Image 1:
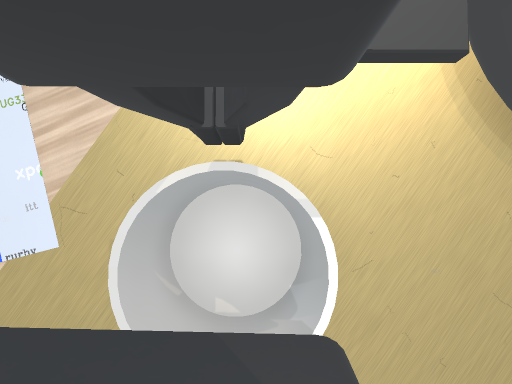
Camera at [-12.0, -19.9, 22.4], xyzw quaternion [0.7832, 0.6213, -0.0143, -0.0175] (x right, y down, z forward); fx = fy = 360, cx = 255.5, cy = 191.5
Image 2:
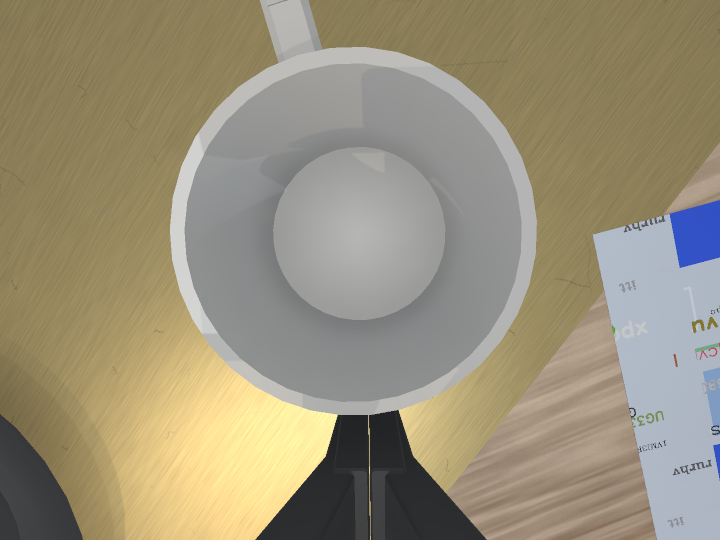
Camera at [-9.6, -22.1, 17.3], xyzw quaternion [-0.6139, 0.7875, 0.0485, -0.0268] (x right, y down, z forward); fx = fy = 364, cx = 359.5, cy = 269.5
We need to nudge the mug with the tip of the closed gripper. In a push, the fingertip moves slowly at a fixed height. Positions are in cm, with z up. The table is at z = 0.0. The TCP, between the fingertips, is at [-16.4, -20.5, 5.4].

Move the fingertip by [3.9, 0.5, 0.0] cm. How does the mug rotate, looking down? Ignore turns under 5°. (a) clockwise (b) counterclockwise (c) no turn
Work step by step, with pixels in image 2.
The push goes from [369, 433] to [325, 329].
In image 2, it goes mostly up.
The center of mass is at [352, 222].
The push's line passes left of the center of mass.
Pushing up, left of the center of mass, turns it clockwise.
Answer: a
